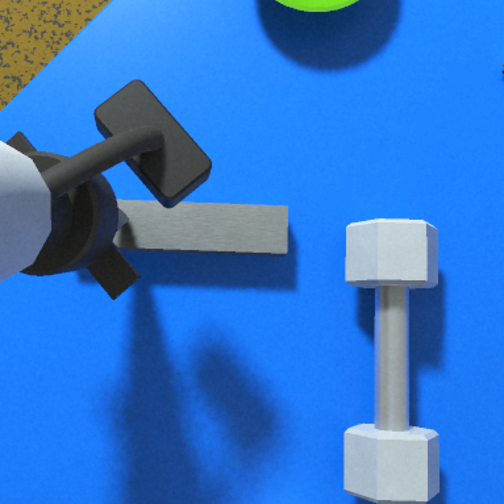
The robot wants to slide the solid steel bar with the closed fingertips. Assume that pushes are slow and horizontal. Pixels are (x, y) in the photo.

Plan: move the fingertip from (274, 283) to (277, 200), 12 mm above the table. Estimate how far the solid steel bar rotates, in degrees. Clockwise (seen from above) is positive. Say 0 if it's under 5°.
-24
